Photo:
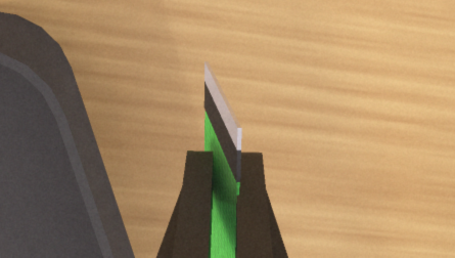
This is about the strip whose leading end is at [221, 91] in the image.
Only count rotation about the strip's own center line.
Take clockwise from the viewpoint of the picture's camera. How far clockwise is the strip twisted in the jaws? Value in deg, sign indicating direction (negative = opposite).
-13
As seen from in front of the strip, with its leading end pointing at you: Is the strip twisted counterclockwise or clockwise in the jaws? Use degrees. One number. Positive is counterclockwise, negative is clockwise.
13
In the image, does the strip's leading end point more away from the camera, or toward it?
toward
